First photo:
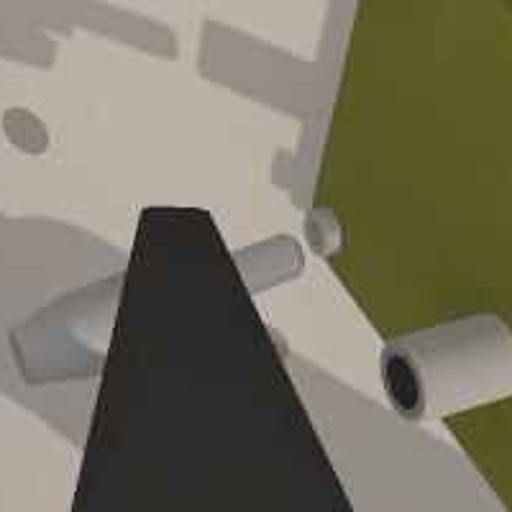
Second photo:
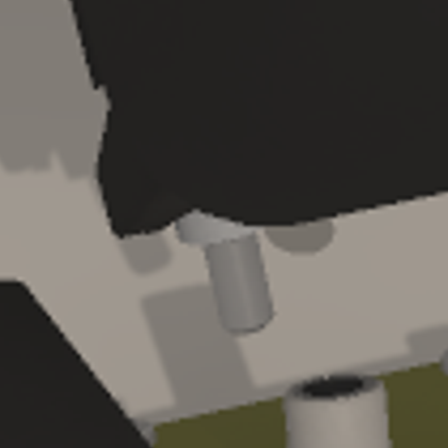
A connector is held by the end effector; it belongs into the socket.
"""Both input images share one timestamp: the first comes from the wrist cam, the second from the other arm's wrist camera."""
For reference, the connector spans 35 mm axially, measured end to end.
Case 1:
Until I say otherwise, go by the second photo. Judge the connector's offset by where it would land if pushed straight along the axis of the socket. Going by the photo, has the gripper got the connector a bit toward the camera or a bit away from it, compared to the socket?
A bit away from the camera, 20 mm.
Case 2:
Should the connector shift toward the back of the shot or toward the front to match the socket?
Toward the front
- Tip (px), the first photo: (296, 252)
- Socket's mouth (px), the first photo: (402, 382)
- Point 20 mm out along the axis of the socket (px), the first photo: (234, 431)
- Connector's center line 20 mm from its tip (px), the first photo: (141, 311)
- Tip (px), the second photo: (249, 327)
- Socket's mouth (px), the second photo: (333, 387)
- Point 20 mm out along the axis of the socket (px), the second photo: (312, 177)
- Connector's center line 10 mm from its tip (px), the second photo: (228, 235)
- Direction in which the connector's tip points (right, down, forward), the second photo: [0.28, 0.88, 0.38]
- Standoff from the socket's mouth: 1 mm
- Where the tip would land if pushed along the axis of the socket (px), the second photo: (251, 340)
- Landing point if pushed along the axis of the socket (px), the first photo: (306, 250)
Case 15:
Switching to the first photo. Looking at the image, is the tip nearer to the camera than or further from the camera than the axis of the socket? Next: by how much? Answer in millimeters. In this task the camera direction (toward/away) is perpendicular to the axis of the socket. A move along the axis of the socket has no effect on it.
Further, 13 mm
